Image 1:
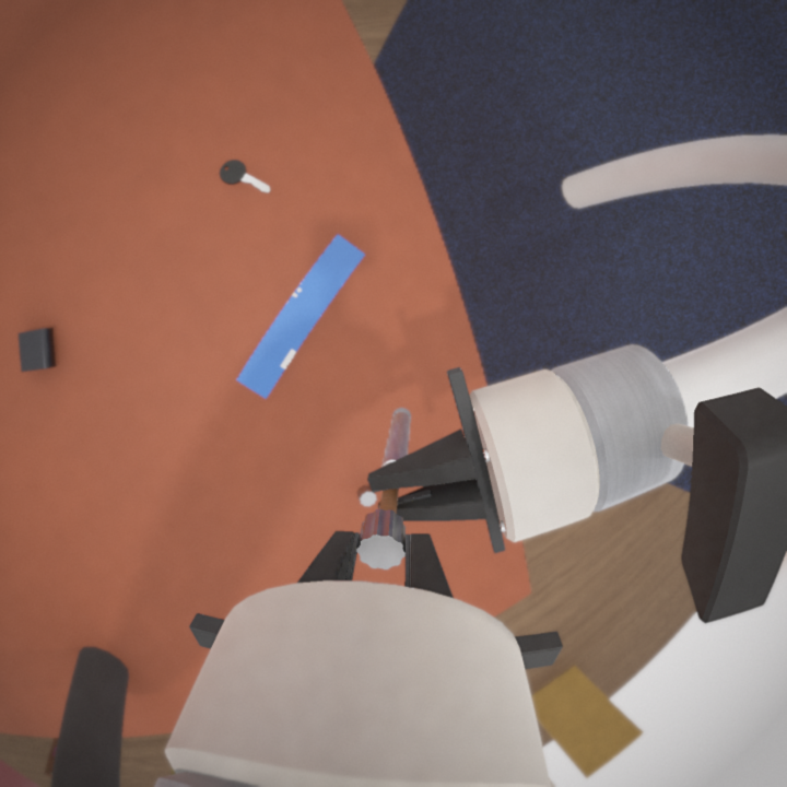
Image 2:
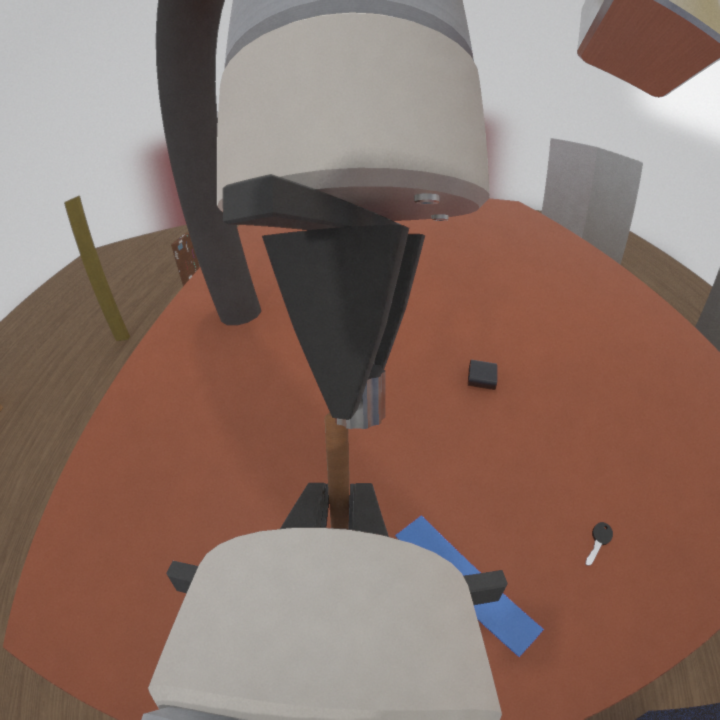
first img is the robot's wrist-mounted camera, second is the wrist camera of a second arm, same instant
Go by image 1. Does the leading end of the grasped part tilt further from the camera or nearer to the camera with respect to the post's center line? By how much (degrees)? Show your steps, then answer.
If it were straight, the grasped part would be seen about 37° from end-on
It's seen about 38° from end-on
Its rear end leans 38 - 37 = 1° further from the camera, so its leading end points nearer to the camera
=> 1 degree nearer
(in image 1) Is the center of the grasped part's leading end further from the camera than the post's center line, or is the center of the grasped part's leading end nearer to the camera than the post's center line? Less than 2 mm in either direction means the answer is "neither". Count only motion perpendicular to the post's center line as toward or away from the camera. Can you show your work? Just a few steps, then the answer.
Image 1: leading end at (383, 526), post at (382, 541)
Image 2: leading end at (359, 416), post at (336, 413)
Let g be the gap along the axis, d the offset away from image 1's camera, and s the offset to the right in image 1
s ≈ -0.5 mm
In image 1 it looks -5.6 mm out along the axis: 0.63 g + 0.77 d = -5.6
In image 2 it looks -1.0 mm out along the axis: 0.9 g + 0.21 d - 0.37 s = -1.0
Solving: g = 0.5 mm, d = -7.7 mm
=> nearer
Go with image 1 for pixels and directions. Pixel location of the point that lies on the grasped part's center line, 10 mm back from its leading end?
(381, 544)
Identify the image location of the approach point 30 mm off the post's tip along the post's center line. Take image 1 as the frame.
(373, 601)
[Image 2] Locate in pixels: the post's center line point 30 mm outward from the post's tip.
(334, 315)
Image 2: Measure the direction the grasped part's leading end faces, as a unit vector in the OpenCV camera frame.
[0.03, 0.95, 0.31]
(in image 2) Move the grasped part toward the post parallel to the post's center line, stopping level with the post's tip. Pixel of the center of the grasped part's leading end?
(359, 417)
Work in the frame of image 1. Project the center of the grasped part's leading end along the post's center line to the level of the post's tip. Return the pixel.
(383, 525)
